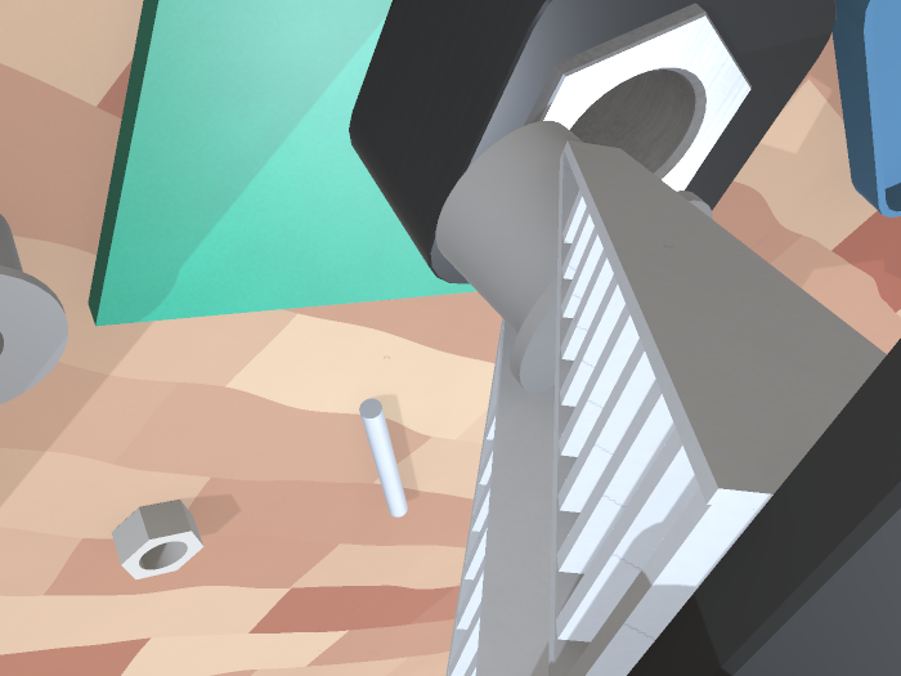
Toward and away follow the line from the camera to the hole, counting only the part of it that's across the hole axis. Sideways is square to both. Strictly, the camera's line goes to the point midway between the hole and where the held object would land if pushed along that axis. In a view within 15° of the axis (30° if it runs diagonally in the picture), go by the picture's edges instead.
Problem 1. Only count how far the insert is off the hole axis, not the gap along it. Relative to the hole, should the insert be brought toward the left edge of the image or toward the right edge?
It should be brought toward the right edge.
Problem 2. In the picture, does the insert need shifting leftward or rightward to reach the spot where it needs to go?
It needs shifting rightward.
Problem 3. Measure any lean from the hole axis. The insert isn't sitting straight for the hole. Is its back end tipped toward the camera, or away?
Away
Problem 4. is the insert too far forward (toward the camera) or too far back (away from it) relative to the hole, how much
too far forward, 24 mm
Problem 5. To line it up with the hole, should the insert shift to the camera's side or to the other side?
the other side
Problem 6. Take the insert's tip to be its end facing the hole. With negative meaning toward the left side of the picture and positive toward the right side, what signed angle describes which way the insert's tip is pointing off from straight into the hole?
-8°
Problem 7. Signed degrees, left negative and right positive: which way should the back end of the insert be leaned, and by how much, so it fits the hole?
-8°
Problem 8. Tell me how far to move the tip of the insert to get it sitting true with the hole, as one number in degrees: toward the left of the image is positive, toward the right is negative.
-8°
